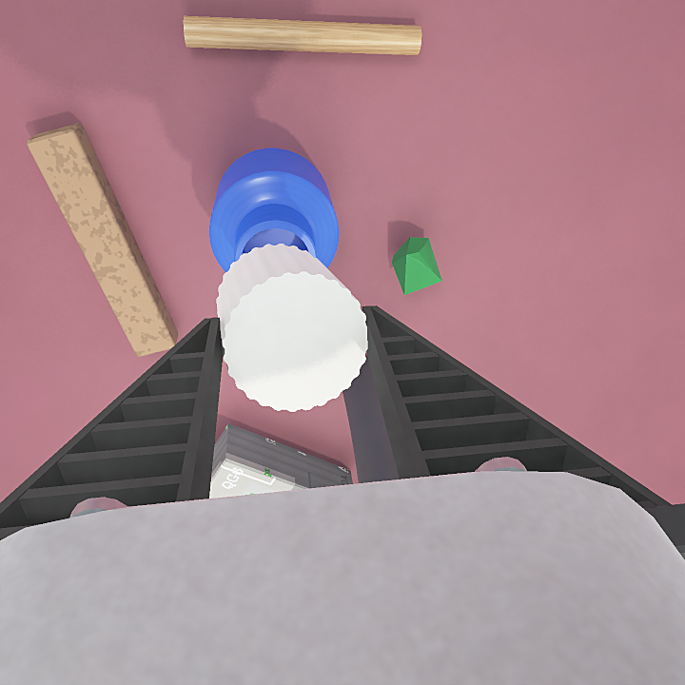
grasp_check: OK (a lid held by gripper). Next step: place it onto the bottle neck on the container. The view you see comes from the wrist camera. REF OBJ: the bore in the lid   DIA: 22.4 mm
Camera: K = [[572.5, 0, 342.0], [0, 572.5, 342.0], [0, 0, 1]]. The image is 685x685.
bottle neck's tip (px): x=276, y=260
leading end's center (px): x=277, y=302
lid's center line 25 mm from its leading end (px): x=295, y=339
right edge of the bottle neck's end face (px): x=315, y=260
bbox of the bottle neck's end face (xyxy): [235, 222, 315, 296]
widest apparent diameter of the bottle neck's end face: 80 px
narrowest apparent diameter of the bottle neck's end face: 73 px
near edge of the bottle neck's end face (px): x=274, y=222
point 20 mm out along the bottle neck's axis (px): x=277, y=295
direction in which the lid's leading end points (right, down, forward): [-0.24, -0.33, 0.91]
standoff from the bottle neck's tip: 25.2 mm
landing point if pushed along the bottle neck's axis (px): x=275, y=257
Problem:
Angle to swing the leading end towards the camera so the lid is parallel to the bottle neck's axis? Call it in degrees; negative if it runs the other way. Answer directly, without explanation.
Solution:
+12
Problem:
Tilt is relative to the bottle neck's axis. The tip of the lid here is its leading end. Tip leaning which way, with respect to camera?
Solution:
Away from the camera.
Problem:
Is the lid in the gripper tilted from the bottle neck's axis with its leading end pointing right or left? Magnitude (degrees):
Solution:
left, 7°
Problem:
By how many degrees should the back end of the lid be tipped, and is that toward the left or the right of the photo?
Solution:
7°, toward the left.
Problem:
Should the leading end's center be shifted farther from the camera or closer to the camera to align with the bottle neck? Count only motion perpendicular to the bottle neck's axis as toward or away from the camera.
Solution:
farther
